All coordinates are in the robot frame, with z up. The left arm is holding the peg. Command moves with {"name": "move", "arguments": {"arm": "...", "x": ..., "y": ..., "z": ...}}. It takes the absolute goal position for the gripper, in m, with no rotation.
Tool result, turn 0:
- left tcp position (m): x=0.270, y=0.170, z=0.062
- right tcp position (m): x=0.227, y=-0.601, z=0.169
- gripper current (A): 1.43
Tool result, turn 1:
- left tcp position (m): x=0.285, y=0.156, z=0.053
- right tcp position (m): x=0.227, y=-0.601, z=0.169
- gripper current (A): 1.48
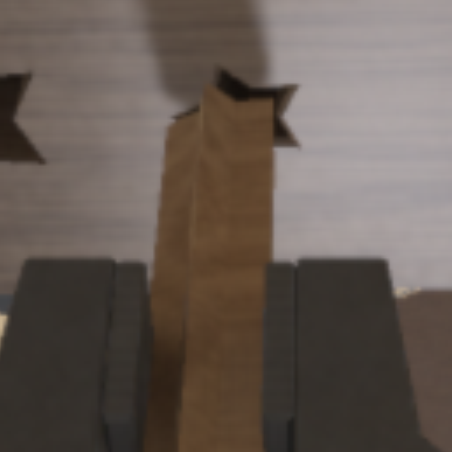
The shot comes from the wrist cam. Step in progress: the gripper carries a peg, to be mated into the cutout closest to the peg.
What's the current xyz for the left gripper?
x=0.285, y=0.156, z=0.053

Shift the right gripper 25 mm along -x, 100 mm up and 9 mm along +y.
{"name": "move", "arguments": {"arm": "right", "x": 0.202, "y": -0.592, "z": 0.269}}
